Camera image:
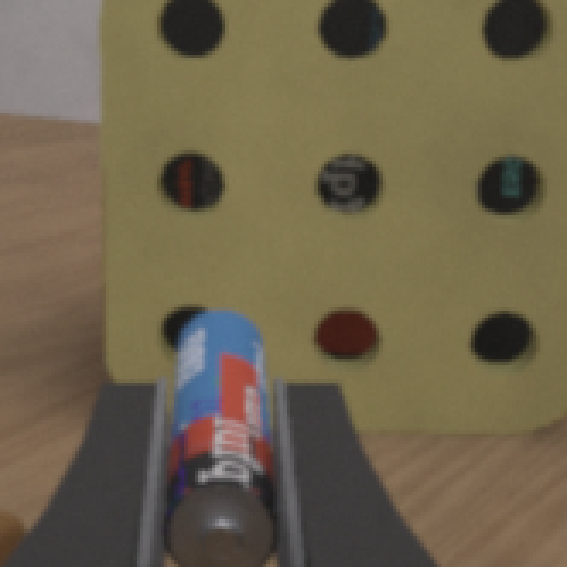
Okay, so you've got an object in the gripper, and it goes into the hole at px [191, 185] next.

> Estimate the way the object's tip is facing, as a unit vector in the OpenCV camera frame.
[0.00, -0.25, 0.97]

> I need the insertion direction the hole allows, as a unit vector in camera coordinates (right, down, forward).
[0.06, -0.18, 0.98]

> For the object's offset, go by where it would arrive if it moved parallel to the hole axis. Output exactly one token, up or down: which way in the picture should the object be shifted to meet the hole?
up

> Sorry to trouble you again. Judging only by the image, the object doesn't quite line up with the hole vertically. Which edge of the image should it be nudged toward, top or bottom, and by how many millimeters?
Top, 5 mm

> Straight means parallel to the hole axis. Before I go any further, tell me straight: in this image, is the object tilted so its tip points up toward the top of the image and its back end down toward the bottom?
Yes

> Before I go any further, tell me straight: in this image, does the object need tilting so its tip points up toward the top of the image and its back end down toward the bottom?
No

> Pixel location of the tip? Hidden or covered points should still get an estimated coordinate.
(220, 349)

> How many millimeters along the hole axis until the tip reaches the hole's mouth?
Hard to tell from nearly end-on: probably 78 to 103 mm. A look from the side would settle it.

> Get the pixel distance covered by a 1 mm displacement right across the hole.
5.4

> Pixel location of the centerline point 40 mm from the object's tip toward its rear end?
(220, 512)

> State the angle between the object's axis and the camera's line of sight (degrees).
22 deg

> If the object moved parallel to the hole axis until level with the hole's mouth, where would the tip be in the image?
(247, 210)

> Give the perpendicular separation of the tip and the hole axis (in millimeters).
11 mm
